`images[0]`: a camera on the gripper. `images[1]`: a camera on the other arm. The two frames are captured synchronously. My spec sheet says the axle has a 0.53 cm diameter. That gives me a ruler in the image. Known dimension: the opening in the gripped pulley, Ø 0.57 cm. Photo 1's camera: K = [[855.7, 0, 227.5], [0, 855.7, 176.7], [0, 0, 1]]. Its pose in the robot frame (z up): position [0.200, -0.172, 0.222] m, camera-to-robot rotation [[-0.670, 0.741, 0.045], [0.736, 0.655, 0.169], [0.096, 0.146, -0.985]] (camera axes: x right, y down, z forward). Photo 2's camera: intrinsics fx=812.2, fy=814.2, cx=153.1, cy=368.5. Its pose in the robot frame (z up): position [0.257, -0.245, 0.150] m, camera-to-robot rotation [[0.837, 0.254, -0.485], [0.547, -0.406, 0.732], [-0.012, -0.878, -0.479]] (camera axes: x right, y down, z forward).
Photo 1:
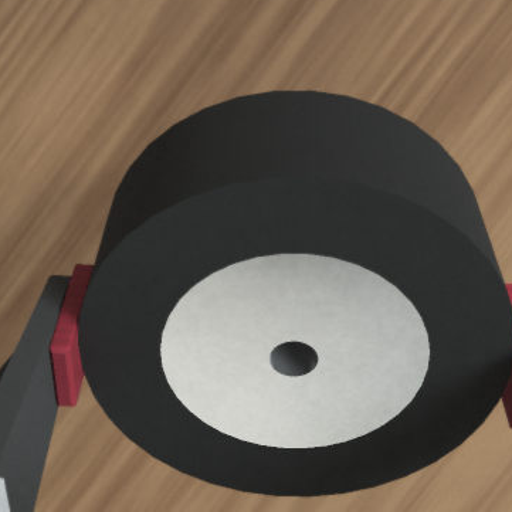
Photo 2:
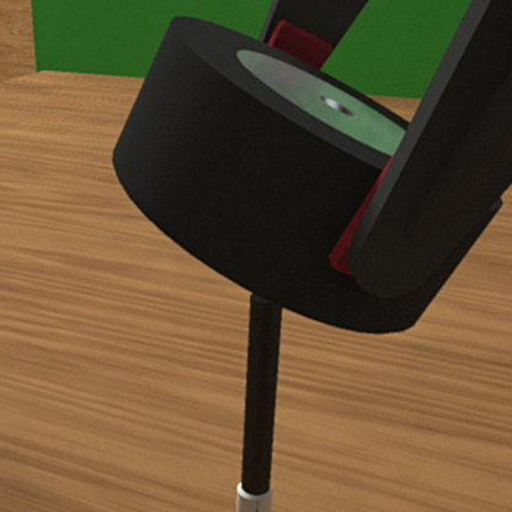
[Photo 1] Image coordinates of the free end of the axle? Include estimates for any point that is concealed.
[304, 245]
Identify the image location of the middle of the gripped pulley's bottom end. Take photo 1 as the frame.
[291, 253]
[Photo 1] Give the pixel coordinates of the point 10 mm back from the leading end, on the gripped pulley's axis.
[292, 302]
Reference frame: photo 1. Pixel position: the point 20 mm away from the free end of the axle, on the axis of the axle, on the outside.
[333, 281]
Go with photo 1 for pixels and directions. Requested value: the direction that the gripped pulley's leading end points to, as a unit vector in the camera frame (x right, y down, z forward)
[0.05, -0.55, 0.84]
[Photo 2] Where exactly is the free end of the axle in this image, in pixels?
[266, 296]
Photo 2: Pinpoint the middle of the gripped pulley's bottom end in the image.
[266, 230]
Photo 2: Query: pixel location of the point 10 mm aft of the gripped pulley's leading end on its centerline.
[301, 171]
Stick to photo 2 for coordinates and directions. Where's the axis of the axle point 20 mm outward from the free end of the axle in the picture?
[274, 171]
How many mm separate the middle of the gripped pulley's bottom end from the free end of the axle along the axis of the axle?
12.5 mm
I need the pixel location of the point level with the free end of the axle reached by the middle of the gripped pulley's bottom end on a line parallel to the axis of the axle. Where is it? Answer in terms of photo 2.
[262, 308]
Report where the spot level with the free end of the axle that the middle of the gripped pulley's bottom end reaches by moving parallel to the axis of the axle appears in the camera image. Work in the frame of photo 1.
[277, 233]
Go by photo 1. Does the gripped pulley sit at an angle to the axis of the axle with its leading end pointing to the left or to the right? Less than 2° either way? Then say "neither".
Right
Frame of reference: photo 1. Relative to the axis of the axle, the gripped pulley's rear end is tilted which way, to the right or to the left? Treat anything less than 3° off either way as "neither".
Left
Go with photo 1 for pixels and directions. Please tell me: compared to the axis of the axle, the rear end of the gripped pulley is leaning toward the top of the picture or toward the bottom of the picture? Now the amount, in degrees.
24.6° down
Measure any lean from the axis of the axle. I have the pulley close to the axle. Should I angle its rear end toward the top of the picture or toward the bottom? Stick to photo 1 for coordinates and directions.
Top
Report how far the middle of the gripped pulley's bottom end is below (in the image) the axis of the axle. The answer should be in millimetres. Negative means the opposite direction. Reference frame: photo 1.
-1.9
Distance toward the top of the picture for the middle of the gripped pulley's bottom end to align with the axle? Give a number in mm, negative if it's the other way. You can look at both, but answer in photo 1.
-1.9
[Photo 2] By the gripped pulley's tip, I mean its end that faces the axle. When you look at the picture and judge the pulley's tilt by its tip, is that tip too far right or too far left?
The tip is too far left.
